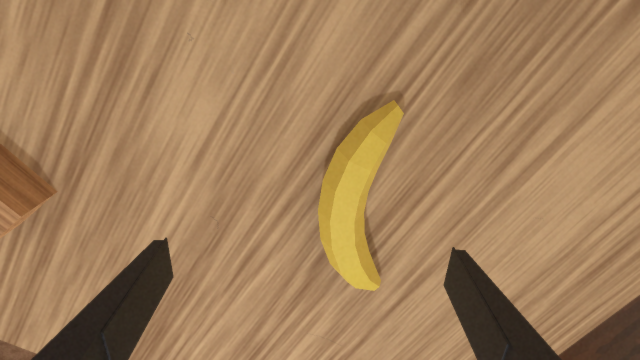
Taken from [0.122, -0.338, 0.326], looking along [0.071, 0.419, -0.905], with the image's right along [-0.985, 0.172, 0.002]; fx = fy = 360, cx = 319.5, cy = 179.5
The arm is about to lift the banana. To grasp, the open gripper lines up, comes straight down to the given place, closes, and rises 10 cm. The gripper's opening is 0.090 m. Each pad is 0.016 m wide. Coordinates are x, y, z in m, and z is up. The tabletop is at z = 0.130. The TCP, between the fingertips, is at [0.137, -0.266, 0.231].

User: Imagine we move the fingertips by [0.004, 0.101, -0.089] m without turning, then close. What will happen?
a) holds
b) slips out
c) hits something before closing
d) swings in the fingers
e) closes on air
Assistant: e

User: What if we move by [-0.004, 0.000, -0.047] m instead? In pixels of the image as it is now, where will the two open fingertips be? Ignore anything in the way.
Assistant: [219, 190] and [422, 197]

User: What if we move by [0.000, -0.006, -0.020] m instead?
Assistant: [185, 211] and [429, 219]

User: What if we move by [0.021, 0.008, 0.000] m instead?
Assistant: [120, 286] and [386, 294]

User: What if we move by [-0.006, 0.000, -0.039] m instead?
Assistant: [219, 198] and [432, 205]

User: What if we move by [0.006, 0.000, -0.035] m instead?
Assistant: [187, 207] and [405, 215]

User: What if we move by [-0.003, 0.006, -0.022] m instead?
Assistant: [204, 234] and [436, 241]
